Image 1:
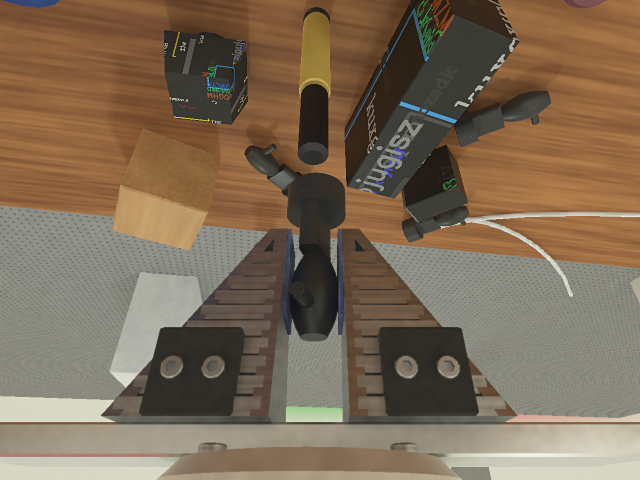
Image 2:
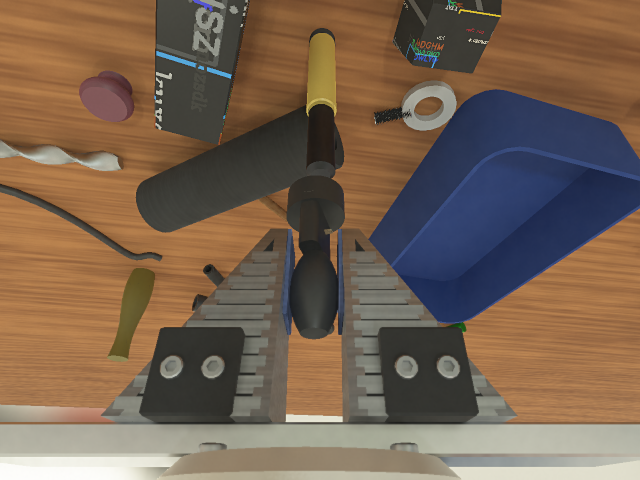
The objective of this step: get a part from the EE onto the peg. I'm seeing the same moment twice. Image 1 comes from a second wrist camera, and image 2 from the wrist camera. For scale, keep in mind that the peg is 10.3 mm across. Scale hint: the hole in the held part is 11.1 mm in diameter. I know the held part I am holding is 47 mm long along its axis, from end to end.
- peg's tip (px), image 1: (312, 157)
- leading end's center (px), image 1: (316, 190)
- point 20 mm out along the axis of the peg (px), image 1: (311, 205)
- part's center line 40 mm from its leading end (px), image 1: (314, 309)
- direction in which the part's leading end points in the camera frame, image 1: [0.00, -0.85, 0.53]
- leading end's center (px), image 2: (316, 195)
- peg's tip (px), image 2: (320, 175)
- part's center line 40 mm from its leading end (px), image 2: (314, 306)
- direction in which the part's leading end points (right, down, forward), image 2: [0.00, -0.79, 0.61]
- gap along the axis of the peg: 12 mm
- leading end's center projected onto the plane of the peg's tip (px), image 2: (316, 169)
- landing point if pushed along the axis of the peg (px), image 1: (317, 164)
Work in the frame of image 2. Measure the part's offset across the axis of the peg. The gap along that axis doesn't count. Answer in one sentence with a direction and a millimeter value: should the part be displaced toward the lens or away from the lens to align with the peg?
It should be displaced 3 mm away from the lens.
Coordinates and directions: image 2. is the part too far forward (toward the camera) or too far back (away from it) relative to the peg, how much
too far forward, 3 mm
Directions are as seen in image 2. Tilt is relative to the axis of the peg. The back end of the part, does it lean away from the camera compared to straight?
No
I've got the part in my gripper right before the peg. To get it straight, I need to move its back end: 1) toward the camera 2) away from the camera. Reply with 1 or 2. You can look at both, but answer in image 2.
2
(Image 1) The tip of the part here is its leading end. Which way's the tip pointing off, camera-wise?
Toward the camera.
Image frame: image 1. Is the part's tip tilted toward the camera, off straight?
Yes.
